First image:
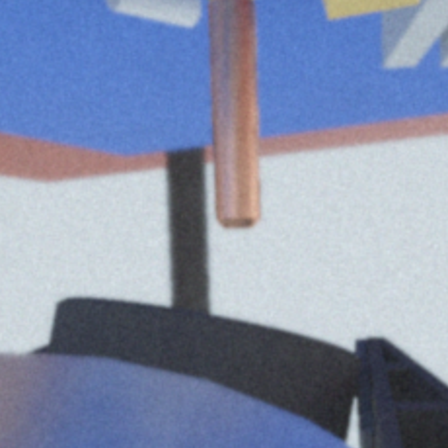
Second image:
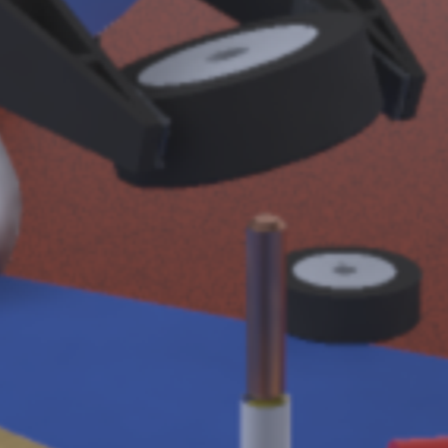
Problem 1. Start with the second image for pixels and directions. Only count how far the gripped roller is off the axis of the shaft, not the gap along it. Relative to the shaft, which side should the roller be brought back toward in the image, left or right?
Right
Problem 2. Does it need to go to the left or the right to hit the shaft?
right
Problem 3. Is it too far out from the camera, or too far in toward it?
Too far in toward the camera, 4 mm.
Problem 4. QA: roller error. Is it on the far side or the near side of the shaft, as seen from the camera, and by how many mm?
Near side, 4 mm
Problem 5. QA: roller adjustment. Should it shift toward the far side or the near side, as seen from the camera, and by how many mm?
Far side, 4 mm
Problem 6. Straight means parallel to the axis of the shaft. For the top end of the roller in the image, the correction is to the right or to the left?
right
